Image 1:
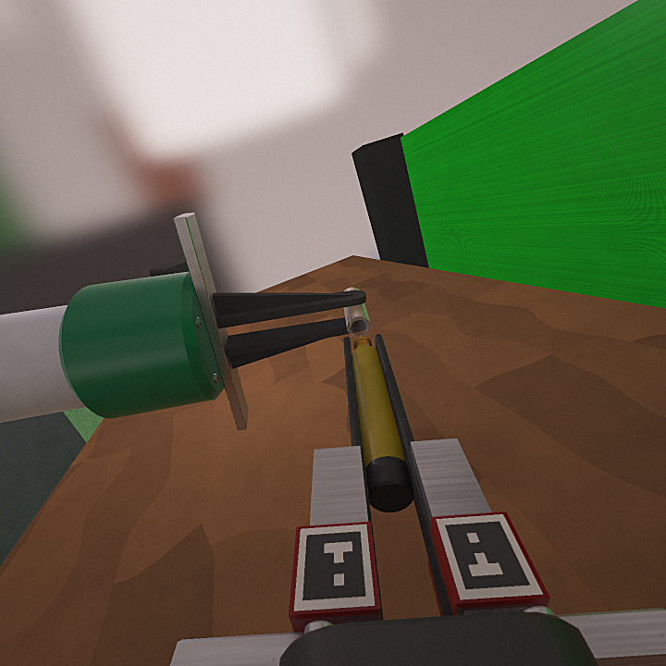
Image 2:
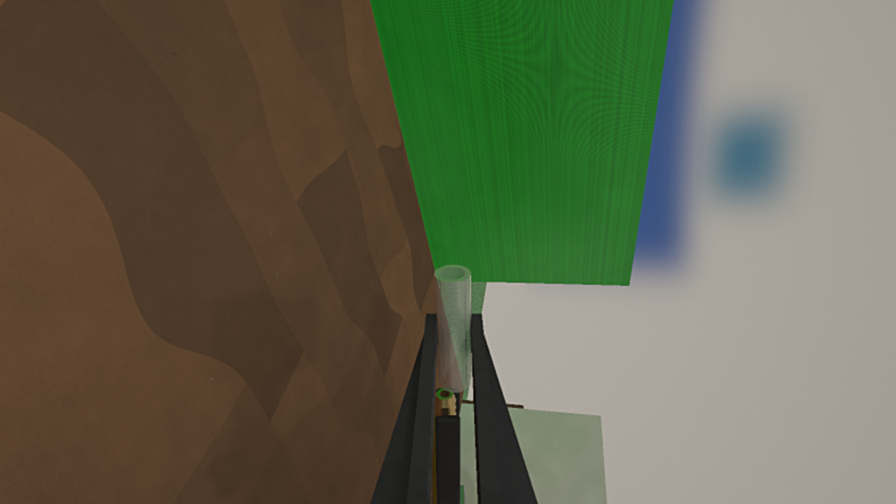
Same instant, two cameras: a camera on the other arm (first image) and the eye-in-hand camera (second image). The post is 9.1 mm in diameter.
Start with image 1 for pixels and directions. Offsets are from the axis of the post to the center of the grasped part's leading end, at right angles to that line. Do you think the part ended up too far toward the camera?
Yes
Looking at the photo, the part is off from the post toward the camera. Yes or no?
Yes
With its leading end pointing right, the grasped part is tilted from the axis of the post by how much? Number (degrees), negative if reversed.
1
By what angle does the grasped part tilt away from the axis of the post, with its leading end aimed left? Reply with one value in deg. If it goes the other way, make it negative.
-1
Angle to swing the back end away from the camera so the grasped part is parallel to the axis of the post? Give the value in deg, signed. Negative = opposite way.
-1
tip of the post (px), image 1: (362, 341)
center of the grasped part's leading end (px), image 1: (359, 327)
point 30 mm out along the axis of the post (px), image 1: (357, 317)
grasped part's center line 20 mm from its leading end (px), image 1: (356, 313)
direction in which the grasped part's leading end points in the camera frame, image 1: [0.03, 0.41, -0.91]
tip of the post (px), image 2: (444, 393)
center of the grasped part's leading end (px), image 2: (455, 381)
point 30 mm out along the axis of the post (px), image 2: (444, 333)
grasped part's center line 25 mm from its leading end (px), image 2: (454, 330)
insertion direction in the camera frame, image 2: [0.00, 0.92, 0.39]
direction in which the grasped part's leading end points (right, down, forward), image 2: [0.02, 0.91, 0.41]
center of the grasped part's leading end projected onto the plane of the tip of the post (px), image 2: (455, 394)
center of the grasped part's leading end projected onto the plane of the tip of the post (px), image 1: (360, 333)
